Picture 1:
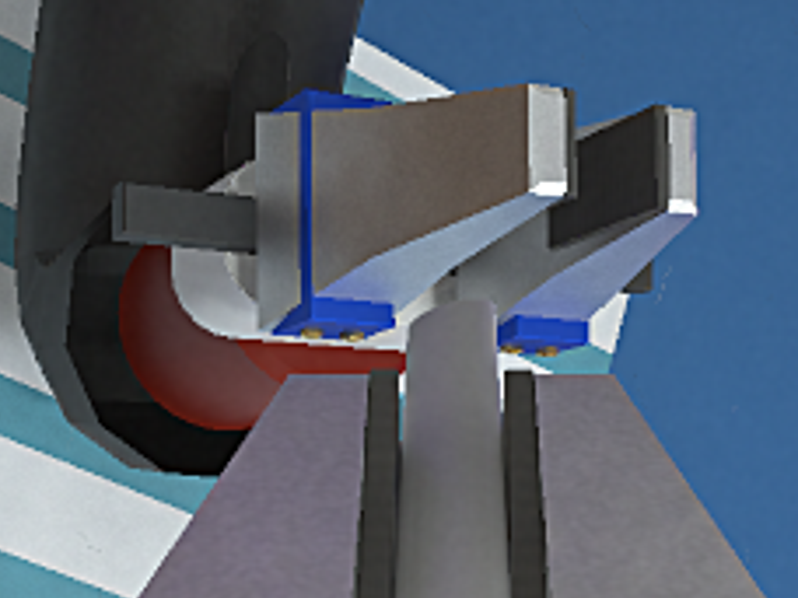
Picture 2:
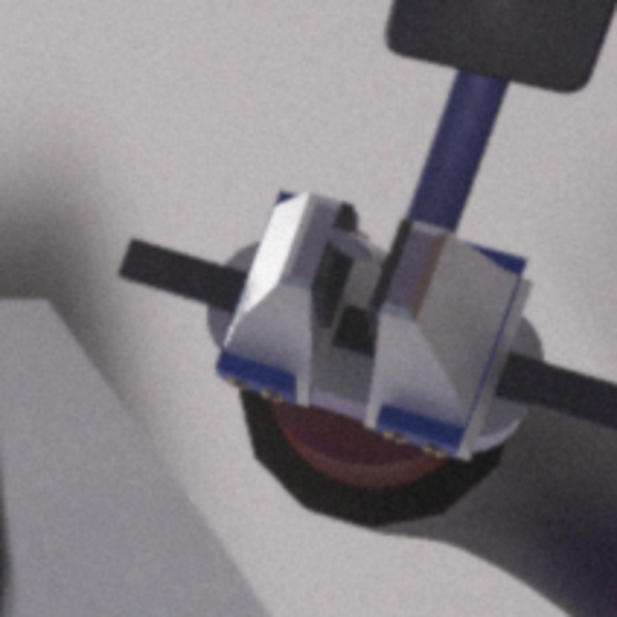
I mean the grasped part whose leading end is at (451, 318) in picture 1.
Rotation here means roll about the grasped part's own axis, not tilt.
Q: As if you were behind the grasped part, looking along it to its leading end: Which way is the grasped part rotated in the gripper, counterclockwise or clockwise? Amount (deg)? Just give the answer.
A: 18.7° counterclockwise
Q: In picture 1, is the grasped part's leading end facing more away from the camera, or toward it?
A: Away
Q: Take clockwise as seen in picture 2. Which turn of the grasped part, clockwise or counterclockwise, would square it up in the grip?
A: Counterclockwise
